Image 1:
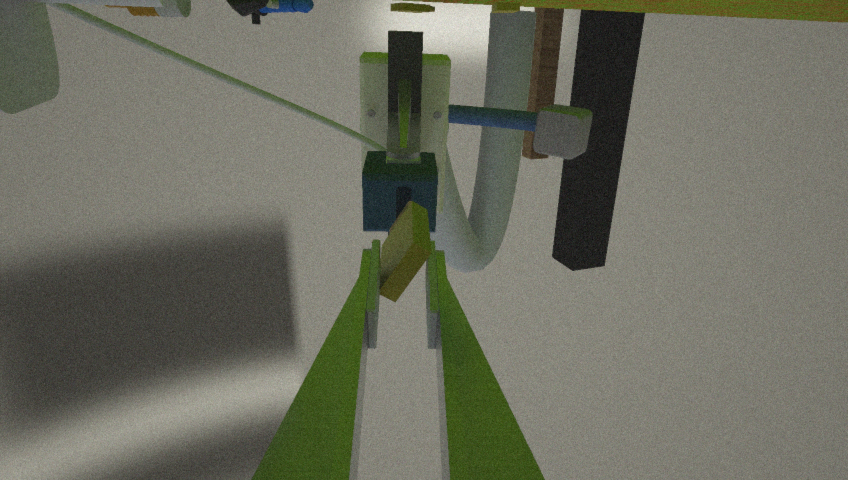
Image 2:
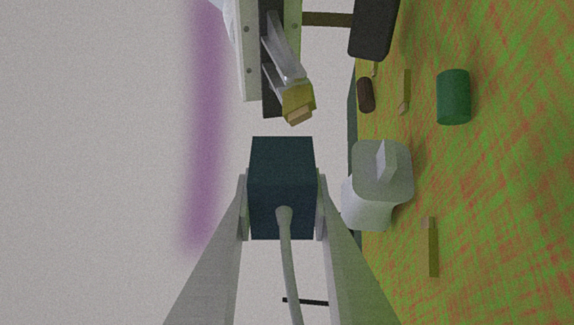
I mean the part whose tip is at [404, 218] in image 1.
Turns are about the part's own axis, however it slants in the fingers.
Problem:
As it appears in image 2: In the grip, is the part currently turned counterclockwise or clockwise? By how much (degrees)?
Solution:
counterclockwise, 31 deg

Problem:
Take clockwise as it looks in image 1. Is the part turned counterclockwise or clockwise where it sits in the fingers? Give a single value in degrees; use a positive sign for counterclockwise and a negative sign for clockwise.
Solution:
-31

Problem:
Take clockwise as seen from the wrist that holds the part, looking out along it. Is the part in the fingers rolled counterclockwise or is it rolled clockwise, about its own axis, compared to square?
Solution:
clockwise

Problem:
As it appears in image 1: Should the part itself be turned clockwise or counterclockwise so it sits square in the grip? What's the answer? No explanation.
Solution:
counterclockwise
